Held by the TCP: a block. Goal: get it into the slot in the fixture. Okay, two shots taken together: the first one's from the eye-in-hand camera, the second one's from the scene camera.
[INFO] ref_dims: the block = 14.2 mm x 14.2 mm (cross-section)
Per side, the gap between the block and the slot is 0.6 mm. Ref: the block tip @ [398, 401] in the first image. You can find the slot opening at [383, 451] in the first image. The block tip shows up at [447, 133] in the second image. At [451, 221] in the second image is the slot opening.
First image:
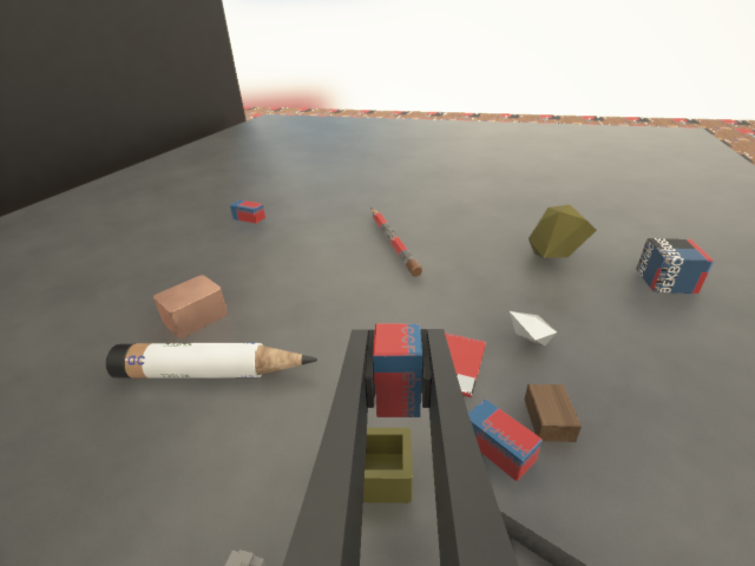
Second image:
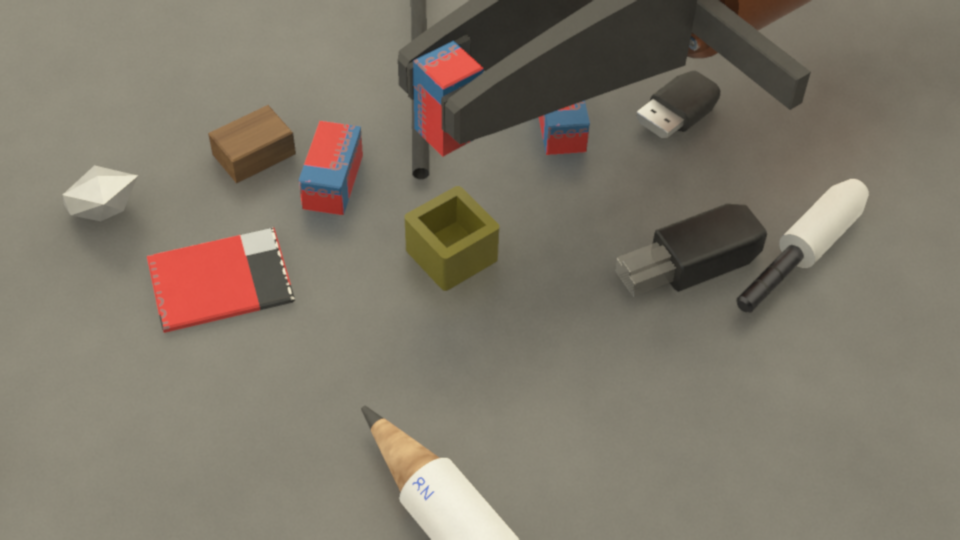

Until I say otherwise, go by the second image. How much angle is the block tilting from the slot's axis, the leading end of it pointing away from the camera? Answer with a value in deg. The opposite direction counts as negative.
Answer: 0

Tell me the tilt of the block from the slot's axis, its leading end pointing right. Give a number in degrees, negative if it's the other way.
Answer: 0

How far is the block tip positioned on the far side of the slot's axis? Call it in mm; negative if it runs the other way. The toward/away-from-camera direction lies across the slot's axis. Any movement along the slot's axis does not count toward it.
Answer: 6.7

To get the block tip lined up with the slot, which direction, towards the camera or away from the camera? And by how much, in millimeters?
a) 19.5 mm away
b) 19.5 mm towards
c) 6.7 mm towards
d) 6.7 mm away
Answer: c

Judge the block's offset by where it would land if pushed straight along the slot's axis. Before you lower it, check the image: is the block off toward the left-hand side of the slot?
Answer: Yes
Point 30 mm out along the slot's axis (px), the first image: [380, 398]
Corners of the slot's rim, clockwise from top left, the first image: [364, 434], [402, 434], [403, 470], [361, 469]
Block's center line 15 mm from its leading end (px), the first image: [397, 369]
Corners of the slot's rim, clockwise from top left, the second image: [417, 217], [456, 195], [486, 225], [446, 248]
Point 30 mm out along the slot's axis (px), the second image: [451, 155]
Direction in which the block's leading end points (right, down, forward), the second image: [-0.02, 0.63, 0.78]
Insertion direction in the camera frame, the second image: [-0.02, 0.62, 0.78]
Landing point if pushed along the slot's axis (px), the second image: [447, 205]
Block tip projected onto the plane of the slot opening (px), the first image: [398, 458]
